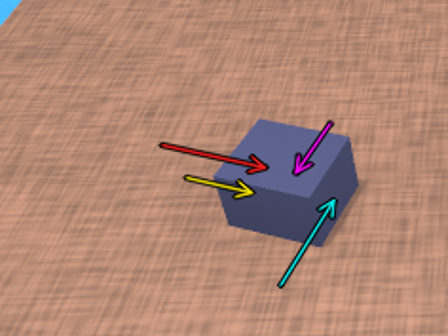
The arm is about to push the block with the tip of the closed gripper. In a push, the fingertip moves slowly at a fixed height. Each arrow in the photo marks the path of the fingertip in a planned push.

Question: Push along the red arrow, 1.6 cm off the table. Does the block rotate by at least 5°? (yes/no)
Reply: no
